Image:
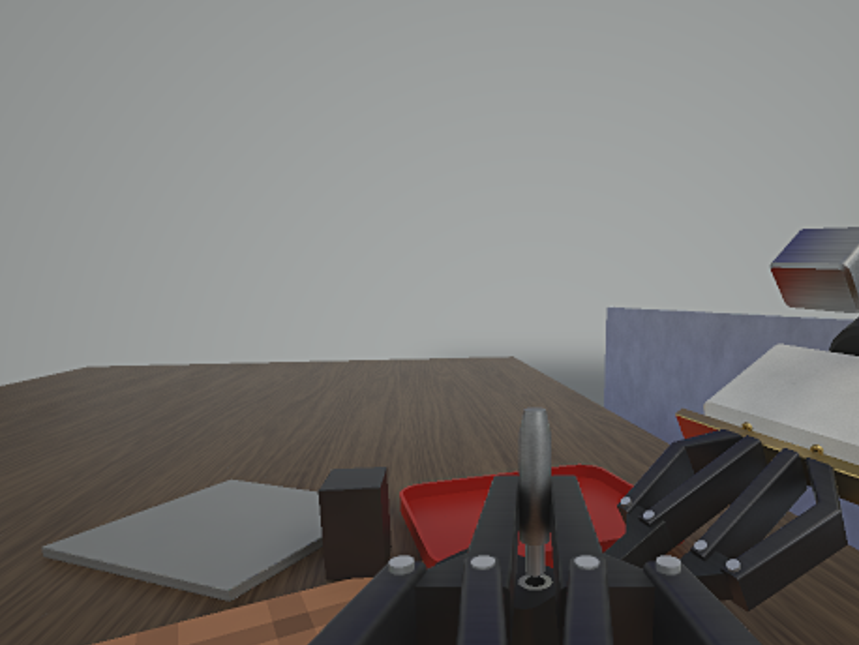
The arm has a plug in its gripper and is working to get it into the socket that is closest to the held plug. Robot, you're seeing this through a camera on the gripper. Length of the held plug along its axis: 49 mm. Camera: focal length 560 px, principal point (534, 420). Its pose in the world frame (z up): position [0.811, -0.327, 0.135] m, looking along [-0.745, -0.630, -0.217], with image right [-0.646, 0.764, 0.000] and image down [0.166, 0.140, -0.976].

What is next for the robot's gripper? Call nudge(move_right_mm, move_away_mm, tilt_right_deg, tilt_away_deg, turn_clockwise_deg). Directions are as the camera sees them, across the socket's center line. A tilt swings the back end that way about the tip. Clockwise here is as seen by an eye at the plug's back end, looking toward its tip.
nudge(0.1, -0.2, 0, -1, 0)
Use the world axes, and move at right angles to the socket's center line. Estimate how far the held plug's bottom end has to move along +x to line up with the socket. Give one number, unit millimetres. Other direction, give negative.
0
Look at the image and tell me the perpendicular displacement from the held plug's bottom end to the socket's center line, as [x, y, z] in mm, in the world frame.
[0.1, 0.2, 0.0]
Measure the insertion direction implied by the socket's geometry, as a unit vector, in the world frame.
[0.00, 0.00, -1.00]
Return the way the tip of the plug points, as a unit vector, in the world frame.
[0.02, 0.01, -1.00]
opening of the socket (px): (535, 581)
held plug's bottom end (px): (534, 574)
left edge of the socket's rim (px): (525, 581)
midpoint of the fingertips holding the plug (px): (534, 499)
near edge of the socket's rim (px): (535, 586)
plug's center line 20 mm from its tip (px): (534, 509)
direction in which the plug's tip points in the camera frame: [0.00, 0.98, 0.20]
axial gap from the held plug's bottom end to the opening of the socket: 2 mm
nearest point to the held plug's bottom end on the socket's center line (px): (535, 574)
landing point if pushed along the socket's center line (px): (534, 581)
